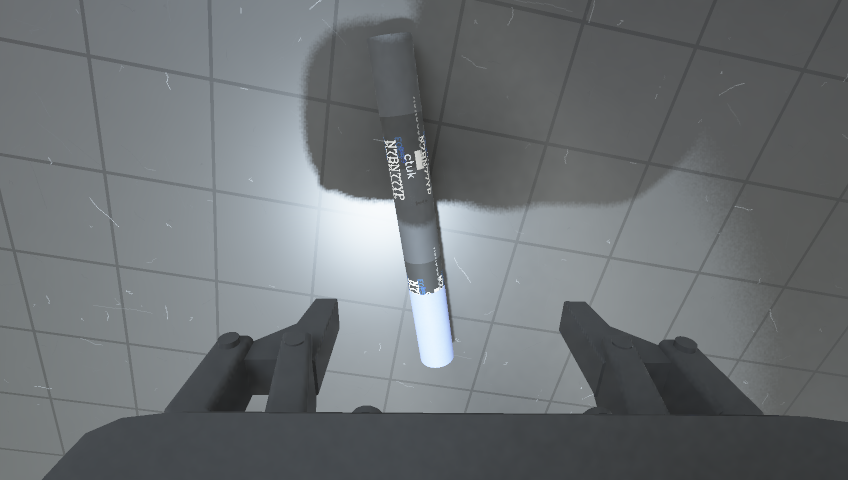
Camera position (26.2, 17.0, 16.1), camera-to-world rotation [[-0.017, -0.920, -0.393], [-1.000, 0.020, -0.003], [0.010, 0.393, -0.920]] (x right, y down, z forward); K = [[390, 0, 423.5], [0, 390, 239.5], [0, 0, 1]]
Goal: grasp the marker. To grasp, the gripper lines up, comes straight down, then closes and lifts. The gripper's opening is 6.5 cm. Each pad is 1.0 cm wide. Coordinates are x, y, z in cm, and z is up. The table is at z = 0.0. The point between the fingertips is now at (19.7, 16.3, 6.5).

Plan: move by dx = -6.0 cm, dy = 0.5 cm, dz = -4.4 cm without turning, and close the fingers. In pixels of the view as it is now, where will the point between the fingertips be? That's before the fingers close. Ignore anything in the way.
(430, 371)

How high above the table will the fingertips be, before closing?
2.1 cm

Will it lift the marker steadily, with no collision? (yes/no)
no

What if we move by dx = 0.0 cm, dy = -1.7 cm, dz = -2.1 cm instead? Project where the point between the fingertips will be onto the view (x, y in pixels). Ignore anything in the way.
(496, 279)

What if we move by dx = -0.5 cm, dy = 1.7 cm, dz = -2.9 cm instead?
(399, 283)

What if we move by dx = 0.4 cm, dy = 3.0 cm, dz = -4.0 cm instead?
(365, 249)

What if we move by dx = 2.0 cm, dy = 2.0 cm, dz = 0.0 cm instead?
(378, 255)

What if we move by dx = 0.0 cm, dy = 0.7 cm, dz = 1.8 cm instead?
(427, 357)

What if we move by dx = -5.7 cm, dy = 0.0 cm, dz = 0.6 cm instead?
(450, 467)

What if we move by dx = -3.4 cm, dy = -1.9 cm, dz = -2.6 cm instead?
(493, 350)

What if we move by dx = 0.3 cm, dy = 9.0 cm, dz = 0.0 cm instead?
(139, 313)
